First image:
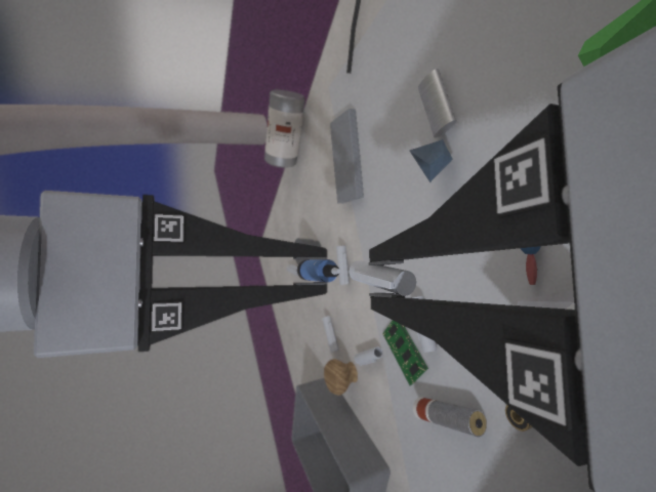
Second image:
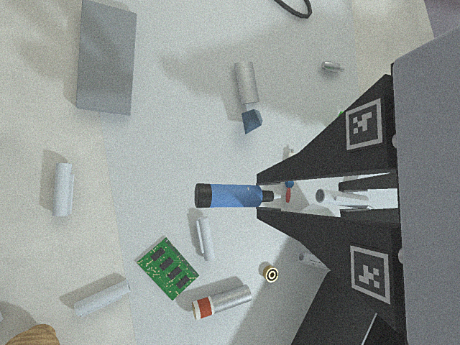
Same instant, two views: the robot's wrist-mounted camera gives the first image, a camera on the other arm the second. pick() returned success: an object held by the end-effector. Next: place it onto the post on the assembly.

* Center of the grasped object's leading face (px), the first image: (357, 270)
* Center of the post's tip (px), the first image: (339, 271)
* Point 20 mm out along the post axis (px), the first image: (352, 271)
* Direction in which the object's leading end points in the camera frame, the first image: [-0.40, -0.06, 0.91]
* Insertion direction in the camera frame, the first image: [-0.39, 0.05, 0.92]
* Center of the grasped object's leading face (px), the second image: (319, 195)
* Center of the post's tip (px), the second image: (280, 196)
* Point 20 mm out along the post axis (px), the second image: (302, 196)
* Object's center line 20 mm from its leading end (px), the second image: (339, 198)
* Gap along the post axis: 34.3 mm
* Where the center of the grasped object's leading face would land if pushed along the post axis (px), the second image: (282, 195)
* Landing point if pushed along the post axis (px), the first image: (334, 270)
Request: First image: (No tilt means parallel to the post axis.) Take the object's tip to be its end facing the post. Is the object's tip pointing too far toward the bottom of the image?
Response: No
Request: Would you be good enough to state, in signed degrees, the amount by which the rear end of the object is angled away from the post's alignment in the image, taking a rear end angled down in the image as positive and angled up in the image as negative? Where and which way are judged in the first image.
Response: +6°
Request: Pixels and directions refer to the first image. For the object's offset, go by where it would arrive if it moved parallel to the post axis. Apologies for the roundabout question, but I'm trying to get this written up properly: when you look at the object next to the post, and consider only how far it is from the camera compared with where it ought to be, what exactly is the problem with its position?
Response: It's too close to the camera
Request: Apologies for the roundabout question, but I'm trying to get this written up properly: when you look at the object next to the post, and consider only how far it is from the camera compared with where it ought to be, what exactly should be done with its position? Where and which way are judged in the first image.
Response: Move it farther from the camera
